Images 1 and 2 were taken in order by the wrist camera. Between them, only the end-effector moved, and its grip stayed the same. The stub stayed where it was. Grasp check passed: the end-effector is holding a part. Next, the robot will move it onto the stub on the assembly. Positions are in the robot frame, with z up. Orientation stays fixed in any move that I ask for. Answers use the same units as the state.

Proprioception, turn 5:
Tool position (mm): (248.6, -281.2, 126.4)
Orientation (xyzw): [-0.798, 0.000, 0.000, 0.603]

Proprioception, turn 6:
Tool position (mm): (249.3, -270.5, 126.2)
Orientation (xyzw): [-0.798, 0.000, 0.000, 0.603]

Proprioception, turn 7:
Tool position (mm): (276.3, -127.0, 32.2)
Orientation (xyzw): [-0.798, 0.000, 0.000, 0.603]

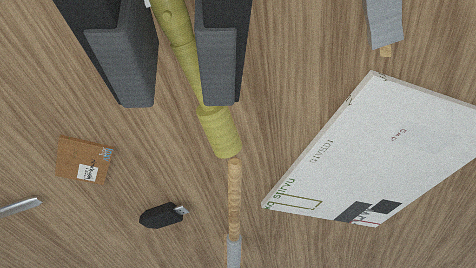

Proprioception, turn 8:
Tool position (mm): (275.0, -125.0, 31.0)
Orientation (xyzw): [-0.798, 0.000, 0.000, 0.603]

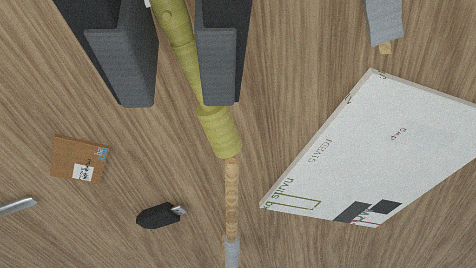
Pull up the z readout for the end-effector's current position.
31.0 mm
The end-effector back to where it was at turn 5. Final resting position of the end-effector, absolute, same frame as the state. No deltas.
(248.6, -281.2, 126.4)
